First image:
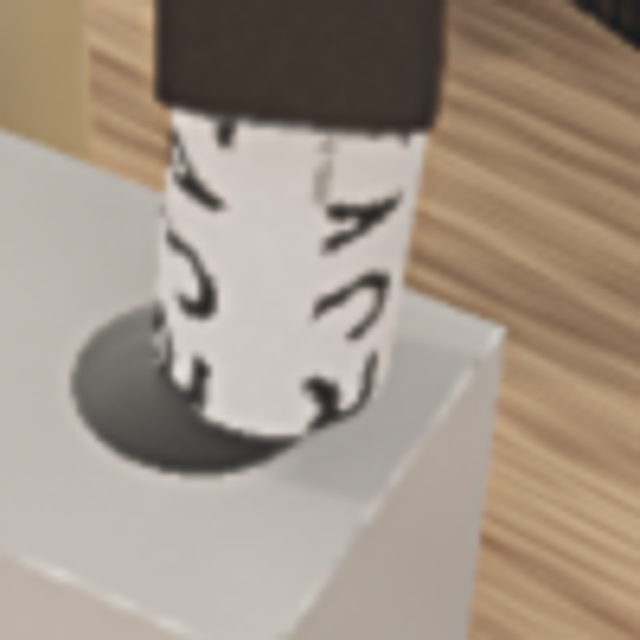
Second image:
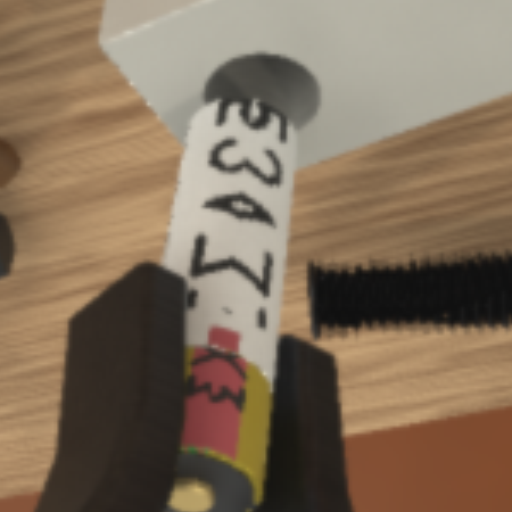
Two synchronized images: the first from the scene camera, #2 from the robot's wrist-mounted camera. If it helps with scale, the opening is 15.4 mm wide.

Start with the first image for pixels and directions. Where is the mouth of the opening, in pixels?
(195, 385)

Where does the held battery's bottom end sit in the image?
(270, 347)

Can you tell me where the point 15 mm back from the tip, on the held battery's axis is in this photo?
(292, 177)

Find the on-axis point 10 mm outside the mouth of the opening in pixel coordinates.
(200, 266)

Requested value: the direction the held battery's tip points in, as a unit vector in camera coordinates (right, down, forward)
[-0.01, 0.69, 0.73]

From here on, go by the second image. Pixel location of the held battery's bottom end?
(242, 136)

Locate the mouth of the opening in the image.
(262, 97)

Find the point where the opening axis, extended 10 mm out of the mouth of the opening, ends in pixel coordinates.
(261, 153)

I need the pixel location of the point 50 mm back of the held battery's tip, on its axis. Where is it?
(190, 489)

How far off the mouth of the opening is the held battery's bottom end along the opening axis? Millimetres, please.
3.6 mm

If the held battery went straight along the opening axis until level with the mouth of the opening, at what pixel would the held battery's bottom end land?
(242, 117)

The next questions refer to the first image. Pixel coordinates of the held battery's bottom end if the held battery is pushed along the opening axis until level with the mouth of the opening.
(268, 389)

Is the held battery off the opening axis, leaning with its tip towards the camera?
no

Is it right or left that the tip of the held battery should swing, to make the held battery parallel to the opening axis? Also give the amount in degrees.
right, 2°

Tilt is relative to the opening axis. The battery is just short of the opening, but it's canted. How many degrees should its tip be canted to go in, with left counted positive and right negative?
-2°

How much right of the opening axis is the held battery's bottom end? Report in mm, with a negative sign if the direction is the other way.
4.4

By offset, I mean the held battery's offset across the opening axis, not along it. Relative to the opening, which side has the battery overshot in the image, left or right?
Right

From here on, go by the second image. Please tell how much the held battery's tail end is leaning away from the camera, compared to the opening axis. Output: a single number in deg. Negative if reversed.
-1

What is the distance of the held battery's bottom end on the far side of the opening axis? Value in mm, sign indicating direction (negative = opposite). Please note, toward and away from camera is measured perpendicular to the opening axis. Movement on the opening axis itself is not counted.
3.7

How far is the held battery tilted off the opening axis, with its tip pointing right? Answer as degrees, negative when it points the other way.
5

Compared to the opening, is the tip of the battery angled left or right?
Right.
